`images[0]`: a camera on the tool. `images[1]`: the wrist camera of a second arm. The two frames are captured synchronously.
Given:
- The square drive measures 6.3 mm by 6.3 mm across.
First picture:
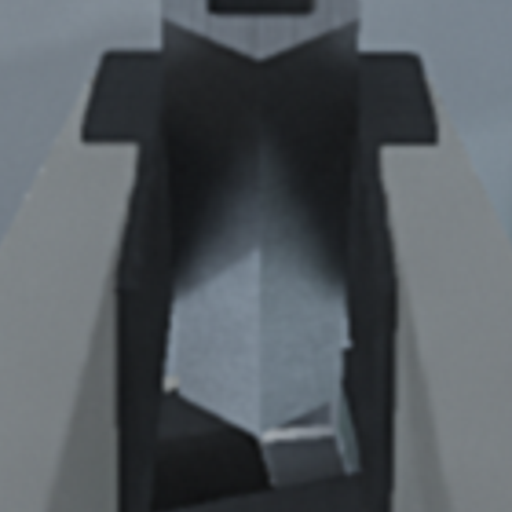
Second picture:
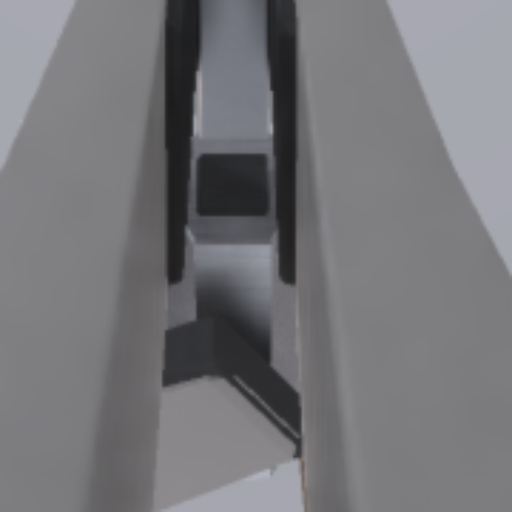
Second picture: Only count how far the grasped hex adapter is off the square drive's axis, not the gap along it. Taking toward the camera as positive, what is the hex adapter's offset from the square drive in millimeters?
1.9 mm
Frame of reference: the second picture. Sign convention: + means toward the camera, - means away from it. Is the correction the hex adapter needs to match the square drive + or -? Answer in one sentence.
The correction is -.
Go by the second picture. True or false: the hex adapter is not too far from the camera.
True
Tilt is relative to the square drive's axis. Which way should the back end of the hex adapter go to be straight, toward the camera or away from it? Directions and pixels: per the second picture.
Toward the camera, by 10°.
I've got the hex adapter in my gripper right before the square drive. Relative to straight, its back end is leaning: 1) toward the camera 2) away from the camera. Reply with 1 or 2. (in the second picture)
2
